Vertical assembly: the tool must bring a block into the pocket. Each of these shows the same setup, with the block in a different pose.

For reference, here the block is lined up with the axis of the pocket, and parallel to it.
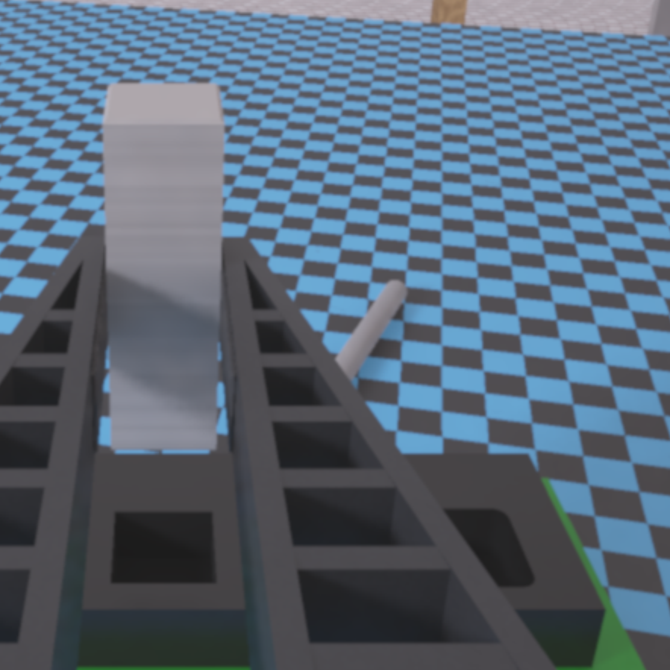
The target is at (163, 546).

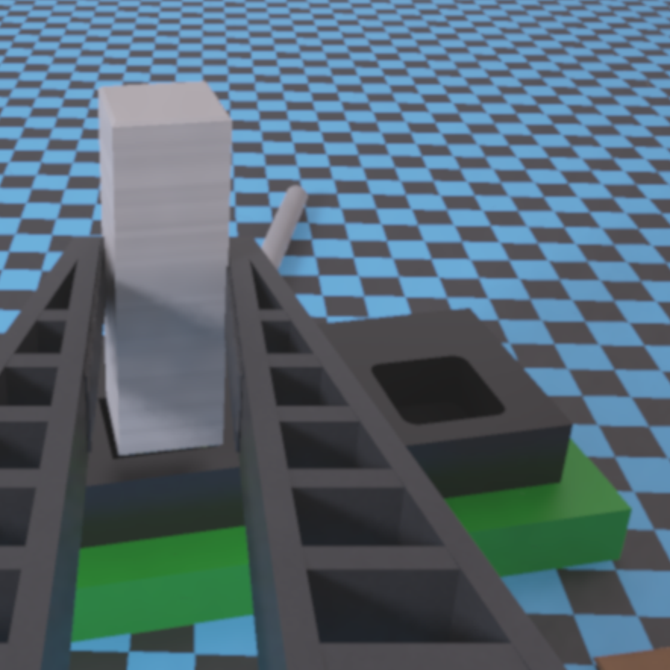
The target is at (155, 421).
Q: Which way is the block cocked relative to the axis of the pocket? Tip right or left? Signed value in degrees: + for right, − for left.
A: 0
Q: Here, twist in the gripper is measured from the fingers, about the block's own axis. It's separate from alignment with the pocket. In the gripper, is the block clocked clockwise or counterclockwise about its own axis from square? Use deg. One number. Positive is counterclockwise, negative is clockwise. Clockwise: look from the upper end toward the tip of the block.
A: 10
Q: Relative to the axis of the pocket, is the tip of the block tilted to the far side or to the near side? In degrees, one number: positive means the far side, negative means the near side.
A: -1
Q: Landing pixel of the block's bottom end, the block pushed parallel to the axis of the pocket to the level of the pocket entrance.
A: (162, 458)
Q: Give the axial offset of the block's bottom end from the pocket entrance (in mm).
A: 8.5

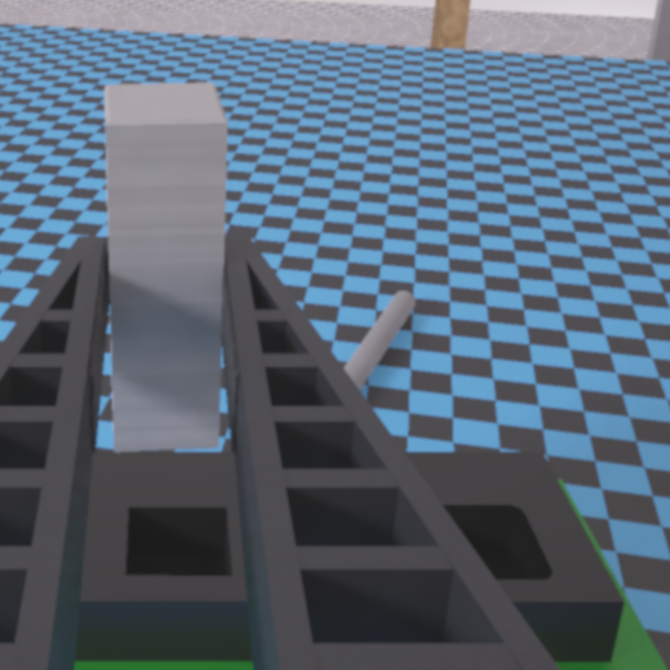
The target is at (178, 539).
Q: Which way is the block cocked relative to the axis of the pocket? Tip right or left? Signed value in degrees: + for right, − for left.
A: 0
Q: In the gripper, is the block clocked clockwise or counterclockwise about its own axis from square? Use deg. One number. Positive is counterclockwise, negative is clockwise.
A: 4
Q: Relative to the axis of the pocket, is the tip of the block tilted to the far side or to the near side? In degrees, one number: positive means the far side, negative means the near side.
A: 2
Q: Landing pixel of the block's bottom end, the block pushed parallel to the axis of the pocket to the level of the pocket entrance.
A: (162, 541)
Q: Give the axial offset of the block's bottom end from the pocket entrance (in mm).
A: 27.5

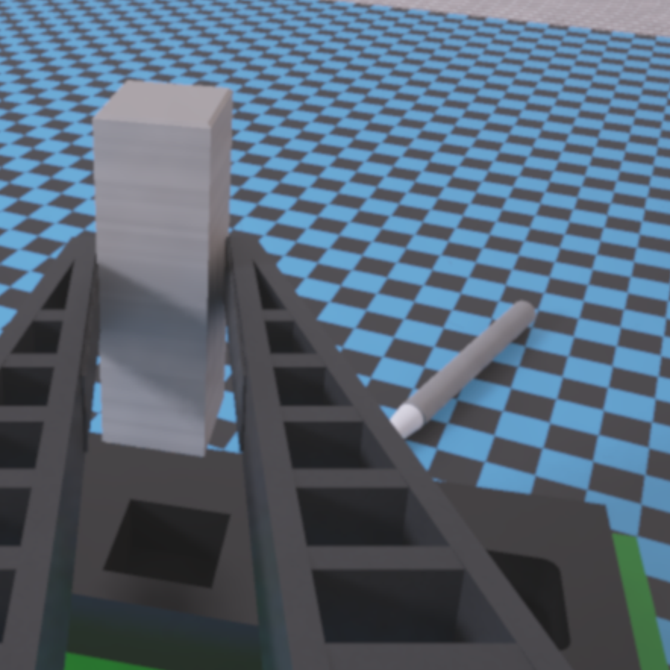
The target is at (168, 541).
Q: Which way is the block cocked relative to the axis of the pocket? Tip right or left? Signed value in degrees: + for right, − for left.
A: 0
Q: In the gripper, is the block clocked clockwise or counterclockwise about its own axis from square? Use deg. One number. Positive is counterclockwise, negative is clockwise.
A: -14
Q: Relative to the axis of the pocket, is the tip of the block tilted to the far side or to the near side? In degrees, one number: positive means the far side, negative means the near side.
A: 0
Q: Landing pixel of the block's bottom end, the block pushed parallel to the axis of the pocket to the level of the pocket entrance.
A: (165, 512)
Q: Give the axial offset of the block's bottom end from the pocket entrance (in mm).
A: 21.0

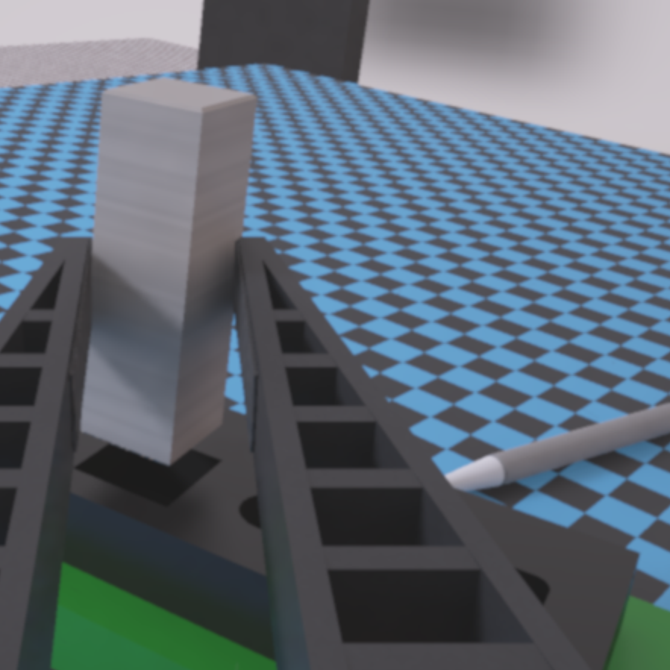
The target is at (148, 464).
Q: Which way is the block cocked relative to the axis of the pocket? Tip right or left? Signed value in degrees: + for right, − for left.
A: 0
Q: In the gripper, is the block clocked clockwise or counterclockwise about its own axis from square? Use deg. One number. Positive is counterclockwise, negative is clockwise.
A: -32
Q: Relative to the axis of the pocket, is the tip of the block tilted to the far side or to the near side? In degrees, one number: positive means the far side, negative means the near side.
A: 0
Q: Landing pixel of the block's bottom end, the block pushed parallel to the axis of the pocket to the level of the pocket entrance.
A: (149, 466)
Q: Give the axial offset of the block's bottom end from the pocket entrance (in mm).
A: 7.3

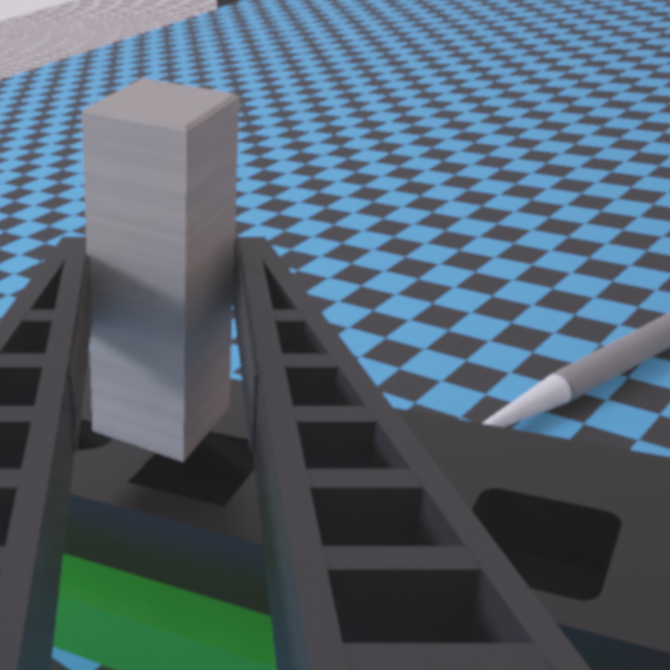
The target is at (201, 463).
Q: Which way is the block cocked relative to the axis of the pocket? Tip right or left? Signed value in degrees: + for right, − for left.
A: -7
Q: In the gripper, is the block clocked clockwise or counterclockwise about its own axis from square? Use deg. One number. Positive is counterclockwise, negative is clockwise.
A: -29
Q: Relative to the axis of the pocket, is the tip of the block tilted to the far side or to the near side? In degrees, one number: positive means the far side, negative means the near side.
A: 5
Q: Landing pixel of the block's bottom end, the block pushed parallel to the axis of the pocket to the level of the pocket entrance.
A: (167, 454)
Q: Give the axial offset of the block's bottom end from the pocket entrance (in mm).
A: 7.2

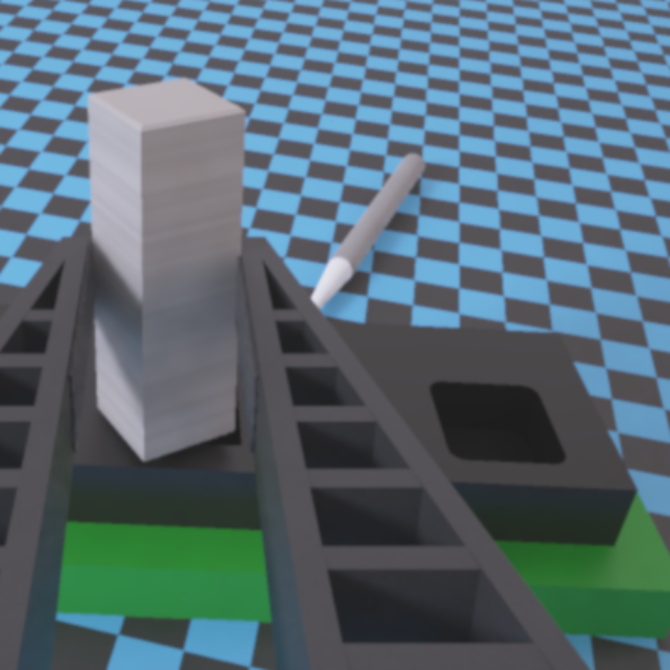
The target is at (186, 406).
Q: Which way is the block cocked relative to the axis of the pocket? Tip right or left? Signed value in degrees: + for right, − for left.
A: 4
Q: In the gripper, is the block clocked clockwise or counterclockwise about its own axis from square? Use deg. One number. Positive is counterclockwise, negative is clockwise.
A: 29
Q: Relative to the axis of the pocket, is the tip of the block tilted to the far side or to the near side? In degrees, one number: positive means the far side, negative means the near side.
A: -6
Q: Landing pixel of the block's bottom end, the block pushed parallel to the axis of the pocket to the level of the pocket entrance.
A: (164, 426)
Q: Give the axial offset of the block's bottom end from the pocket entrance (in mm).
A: 1.3

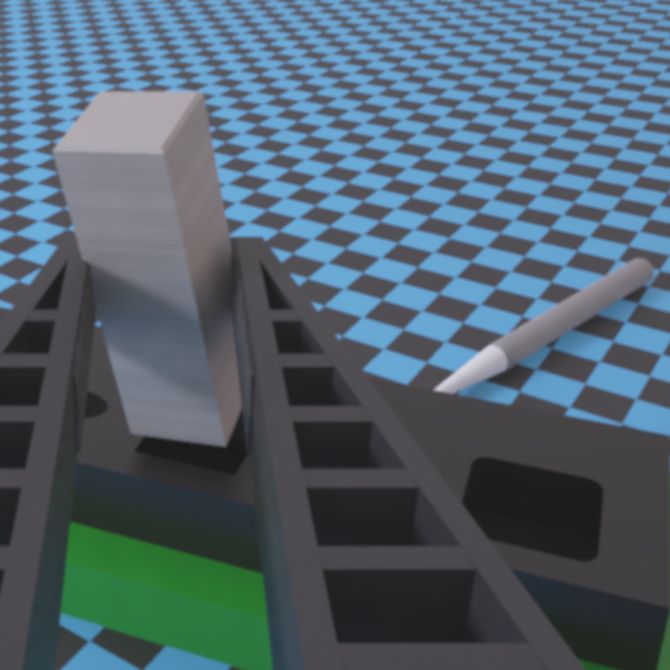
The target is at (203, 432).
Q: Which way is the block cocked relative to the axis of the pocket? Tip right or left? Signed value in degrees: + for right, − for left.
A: 8
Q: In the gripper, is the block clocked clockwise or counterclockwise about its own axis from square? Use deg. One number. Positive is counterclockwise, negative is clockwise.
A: -20
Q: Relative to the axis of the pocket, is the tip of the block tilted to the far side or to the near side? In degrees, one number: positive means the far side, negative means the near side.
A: 9
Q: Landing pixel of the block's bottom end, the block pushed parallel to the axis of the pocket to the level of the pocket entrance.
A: (194, 429)
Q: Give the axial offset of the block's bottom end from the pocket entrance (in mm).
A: 5.2
